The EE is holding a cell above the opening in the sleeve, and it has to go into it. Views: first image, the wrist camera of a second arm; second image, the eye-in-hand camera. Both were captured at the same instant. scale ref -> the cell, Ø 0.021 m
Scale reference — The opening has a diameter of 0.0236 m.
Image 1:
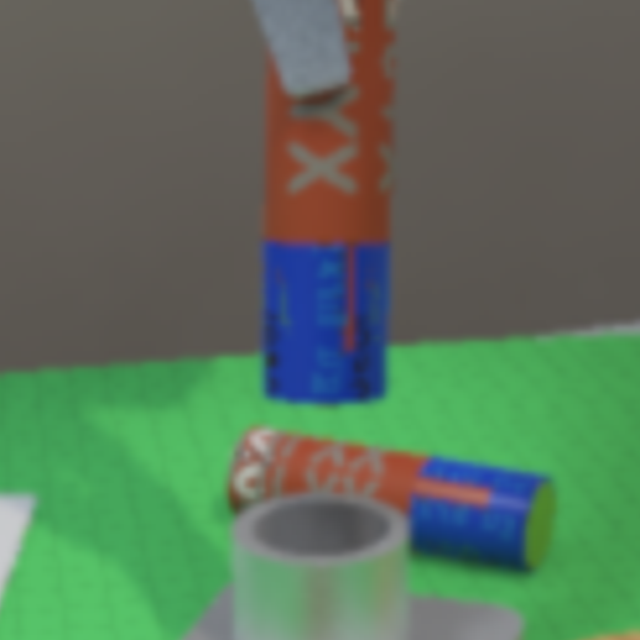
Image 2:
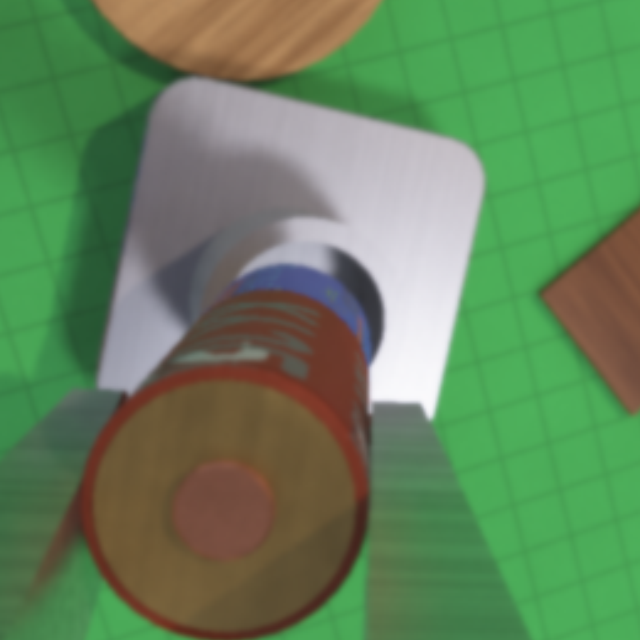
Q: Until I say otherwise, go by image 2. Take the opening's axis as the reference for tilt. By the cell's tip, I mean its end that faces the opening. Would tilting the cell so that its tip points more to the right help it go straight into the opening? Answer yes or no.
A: no

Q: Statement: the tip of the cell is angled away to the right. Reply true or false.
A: true
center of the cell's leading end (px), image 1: (324, 396)
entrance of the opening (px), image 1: (320, 527)
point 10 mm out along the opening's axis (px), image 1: (319, 472)
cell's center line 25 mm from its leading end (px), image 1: (326, 246)
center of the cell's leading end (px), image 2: (287, 345)
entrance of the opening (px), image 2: (305, 322)
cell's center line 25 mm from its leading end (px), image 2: (272, 384)
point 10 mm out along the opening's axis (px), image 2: (316, 333)
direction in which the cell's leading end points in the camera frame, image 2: [-0.06, -0.15, 0.99]
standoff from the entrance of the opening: 21.2 mm
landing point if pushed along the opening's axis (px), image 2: (267, 320)
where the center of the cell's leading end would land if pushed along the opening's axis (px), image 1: (325, 514)
